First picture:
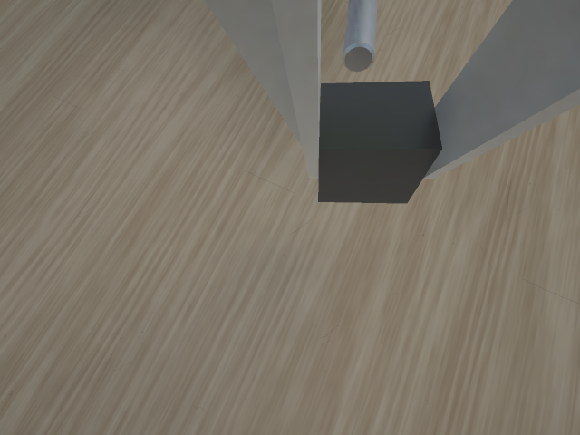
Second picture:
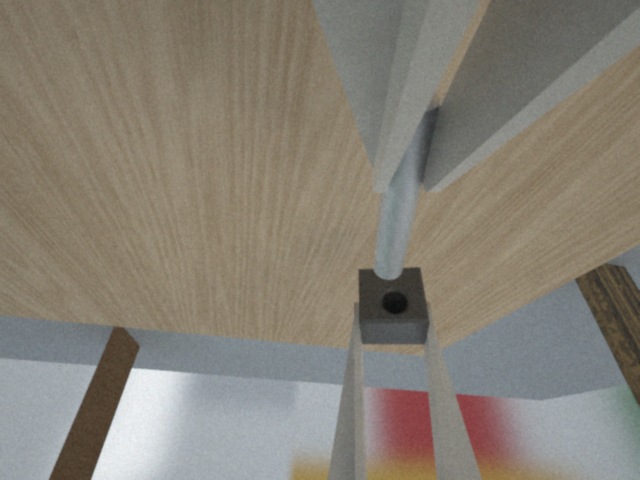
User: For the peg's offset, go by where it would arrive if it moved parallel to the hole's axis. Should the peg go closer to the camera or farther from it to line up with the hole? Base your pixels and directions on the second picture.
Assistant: Closer

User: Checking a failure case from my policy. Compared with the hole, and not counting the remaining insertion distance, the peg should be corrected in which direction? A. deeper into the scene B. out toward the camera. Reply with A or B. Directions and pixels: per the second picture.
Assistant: B

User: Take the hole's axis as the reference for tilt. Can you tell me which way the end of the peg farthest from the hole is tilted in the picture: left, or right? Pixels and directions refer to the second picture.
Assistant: Right

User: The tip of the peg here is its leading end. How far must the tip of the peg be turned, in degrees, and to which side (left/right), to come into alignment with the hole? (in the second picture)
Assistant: 5 degrees, right

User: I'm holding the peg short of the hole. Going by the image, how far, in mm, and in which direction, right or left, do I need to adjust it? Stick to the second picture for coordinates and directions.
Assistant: 4 mm, right
